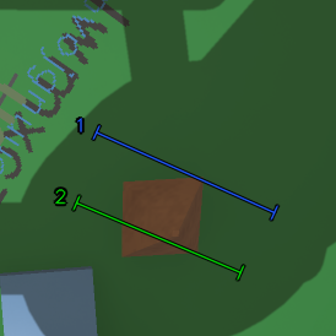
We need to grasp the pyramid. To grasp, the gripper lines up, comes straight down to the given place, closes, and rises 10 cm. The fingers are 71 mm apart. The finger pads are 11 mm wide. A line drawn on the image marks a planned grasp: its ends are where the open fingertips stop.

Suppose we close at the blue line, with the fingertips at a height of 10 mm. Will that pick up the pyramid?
No.
